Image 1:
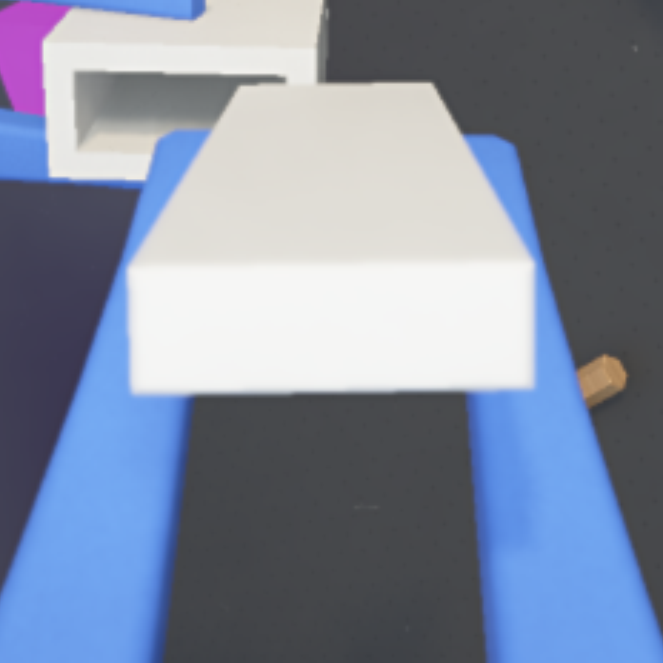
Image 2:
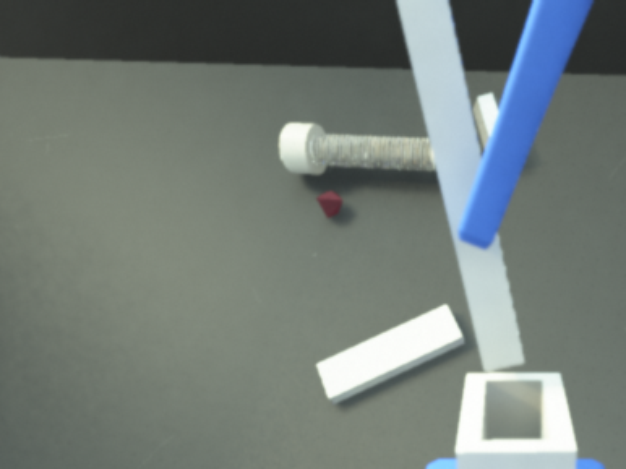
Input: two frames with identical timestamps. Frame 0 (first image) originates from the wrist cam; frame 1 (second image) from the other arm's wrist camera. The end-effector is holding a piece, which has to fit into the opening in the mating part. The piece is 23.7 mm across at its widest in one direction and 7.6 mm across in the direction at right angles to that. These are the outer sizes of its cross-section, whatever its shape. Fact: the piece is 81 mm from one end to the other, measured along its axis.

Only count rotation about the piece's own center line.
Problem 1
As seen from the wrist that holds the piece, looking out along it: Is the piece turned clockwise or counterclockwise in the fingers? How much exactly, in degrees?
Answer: Counterclockwise, 2°
